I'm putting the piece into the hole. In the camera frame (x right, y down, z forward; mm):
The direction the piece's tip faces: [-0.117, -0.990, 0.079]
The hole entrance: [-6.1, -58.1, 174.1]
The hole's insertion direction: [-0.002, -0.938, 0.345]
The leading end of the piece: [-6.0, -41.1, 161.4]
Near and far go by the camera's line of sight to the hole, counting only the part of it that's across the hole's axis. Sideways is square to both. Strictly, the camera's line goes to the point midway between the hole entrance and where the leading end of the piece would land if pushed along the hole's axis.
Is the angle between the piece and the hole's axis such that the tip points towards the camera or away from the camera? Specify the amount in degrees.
15° towards

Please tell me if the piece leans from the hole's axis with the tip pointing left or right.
left

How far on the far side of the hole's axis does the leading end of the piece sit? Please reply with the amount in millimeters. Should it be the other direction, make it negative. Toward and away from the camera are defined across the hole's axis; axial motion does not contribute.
-6.1
